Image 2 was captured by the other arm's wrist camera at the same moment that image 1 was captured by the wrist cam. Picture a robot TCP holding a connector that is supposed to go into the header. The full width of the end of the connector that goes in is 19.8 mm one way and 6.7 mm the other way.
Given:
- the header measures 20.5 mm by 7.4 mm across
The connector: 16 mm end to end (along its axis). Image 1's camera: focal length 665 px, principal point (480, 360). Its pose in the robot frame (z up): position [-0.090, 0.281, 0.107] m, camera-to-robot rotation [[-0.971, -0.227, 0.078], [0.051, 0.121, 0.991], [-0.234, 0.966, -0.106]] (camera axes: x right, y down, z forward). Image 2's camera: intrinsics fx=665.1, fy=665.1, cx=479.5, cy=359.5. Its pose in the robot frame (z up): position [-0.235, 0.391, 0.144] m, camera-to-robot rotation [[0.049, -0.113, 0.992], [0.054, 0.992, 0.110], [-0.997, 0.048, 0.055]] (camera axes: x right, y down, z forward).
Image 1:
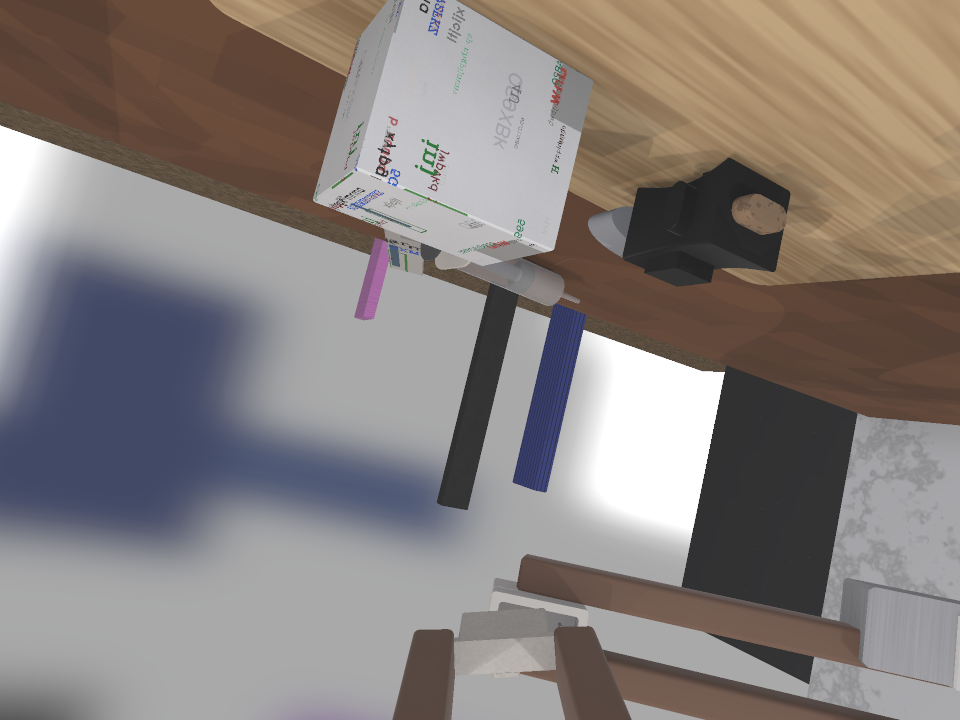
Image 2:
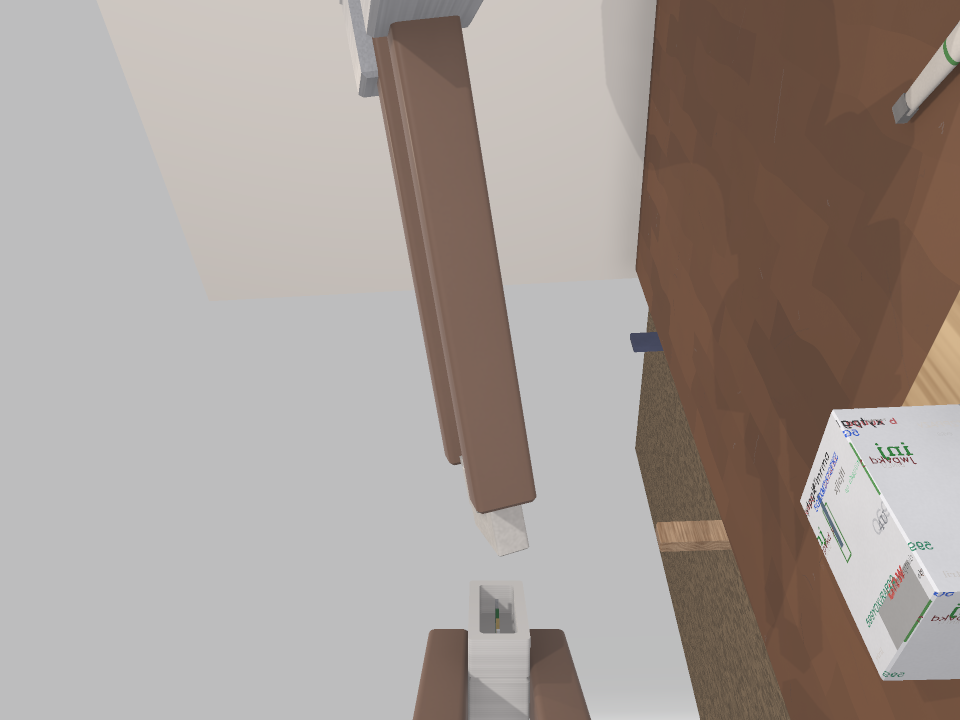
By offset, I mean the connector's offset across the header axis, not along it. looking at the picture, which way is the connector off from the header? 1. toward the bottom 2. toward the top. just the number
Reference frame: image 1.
2
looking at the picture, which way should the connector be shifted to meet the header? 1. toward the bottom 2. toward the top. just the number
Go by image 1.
1
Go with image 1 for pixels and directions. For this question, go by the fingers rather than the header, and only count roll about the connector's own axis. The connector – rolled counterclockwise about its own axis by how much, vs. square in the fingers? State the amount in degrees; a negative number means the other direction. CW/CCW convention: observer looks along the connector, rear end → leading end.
+3
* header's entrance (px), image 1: (536, 624)
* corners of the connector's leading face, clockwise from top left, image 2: (474, 524), (502, 516), (530, 548), (499, 557)
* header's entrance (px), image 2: (497, 607)
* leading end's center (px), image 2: (500, 535)
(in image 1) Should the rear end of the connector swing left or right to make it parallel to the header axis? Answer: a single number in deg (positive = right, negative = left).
0
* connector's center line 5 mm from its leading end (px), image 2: (496, 513)
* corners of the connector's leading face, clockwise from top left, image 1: (461, 612), (545, 607), (547, 635), (463, 640)
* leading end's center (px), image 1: (504, 623)
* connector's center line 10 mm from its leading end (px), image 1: (504, 642)
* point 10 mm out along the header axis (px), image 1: (538, 633)
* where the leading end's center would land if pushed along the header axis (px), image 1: (504, 613)
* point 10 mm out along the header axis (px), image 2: (497, 560)
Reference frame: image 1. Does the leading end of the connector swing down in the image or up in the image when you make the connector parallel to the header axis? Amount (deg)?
11° down
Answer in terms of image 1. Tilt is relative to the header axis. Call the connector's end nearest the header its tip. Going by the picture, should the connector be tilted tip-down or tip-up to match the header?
tip-down
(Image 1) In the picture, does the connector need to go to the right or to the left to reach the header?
It needs to go to the right.
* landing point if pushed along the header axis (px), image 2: (500, 588)
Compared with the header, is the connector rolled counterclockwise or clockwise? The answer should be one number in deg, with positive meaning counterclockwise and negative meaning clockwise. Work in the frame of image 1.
+15
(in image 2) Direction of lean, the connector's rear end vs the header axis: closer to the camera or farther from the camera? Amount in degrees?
3° closer
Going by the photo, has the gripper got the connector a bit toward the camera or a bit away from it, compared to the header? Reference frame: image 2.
A bit away from the camera, 8.5 mm.
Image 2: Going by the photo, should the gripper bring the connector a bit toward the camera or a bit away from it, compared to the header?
A bit toward the camera, 8.5 mm.
